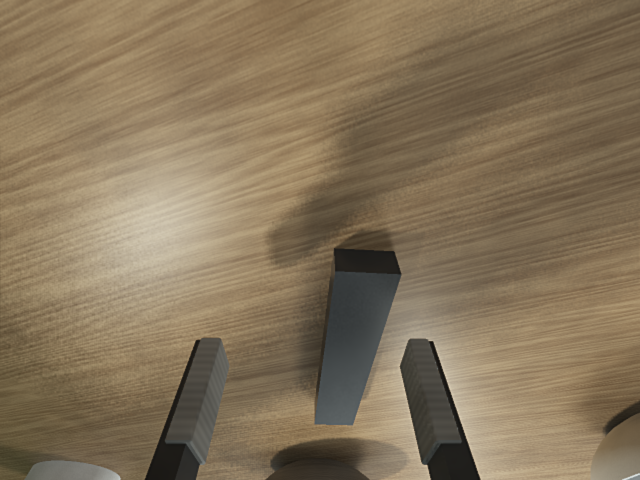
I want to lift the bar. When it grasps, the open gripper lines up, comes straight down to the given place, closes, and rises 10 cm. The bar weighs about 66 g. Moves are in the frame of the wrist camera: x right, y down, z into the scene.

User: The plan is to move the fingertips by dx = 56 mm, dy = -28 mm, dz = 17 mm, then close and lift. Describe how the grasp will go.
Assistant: A finger hits the bar on the way in.

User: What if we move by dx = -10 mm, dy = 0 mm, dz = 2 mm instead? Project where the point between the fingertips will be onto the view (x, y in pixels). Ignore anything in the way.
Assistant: (293, 351)
